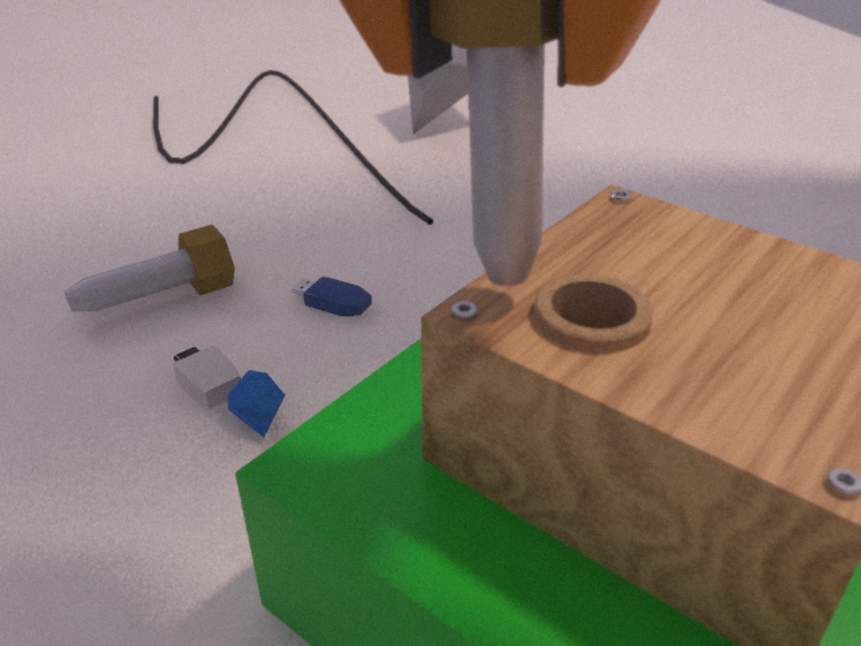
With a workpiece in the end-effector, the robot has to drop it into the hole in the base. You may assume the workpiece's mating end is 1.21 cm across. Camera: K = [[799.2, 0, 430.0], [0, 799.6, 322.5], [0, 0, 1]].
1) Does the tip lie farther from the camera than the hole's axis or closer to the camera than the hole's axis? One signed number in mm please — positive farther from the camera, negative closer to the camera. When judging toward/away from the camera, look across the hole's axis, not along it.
3
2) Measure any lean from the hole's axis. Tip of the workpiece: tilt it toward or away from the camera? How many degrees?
Away, 4.4°
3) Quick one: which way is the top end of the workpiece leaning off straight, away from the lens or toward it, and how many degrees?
Away from the lens, 4.4°
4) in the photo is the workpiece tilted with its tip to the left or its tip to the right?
right
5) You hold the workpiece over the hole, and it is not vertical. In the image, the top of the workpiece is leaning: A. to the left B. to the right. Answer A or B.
A
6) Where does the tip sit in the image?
(508, 276)
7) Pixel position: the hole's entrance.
(593, 303)
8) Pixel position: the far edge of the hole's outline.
(594, 281)
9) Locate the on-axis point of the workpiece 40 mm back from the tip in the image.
(505, 46)
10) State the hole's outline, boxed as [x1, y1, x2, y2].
[551, 280, 637, 328]
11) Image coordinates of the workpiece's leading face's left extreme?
(488, 276)
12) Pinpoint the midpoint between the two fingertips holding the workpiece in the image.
(500, 72)
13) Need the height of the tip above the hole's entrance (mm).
2 mm
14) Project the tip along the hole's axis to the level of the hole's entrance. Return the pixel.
(507, 286)
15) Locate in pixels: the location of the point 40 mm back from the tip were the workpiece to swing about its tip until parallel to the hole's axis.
(522, 52)
